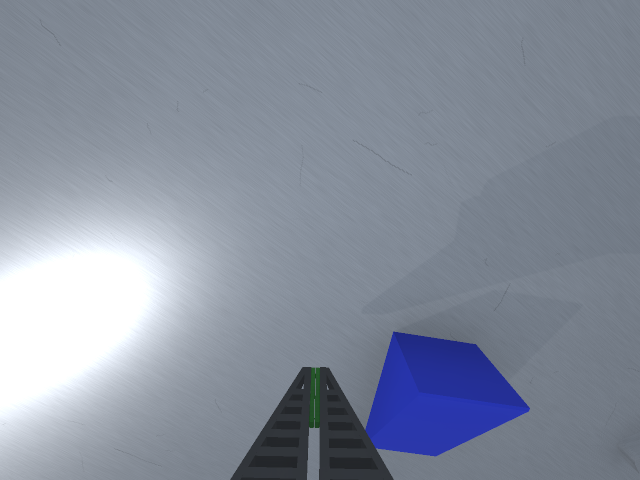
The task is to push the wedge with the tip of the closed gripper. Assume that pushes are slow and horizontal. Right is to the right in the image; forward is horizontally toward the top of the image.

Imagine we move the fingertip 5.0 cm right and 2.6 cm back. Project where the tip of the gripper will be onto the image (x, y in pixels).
[405, 409]

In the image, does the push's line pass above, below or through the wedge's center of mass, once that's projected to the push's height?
Through it

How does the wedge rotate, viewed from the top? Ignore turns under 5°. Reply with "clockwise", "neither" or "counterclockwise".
neither

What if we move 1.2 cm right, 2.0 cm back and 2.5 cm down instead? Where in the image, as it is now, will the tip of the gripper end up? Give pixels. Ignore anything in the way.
[335, 368]
